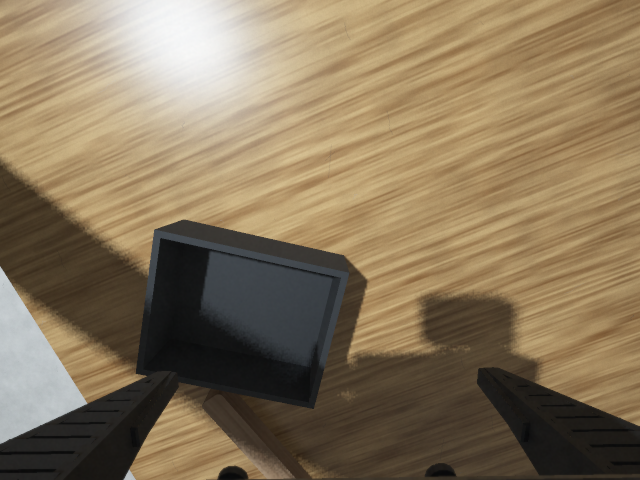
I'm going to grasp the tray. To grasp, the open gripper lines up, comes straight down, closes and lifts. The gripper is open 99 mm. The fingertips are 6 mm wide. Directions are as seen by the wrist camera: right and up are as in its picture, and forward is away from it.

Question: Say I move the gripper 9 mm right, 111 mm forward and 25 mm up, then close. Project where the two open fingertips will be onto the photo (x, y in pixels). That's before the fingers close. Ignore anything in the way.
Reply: [264, 270] and [410, 269]

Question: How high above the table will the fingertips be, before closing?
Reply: 9 mm

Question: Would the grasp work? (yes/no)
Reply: yes

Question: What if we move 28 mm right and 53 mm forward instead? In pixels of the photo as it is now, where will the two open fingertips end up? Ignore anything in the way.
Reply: [282, 332] and [482, 330]

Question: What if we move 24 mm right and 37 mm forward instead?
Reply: [267, 343] and [489, 340]

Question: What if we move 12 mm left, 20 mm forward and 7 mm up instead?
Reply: [169, 339] and [420, 336]

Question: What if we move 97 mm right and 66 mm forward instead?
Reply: [414, 325] and [598, 323]
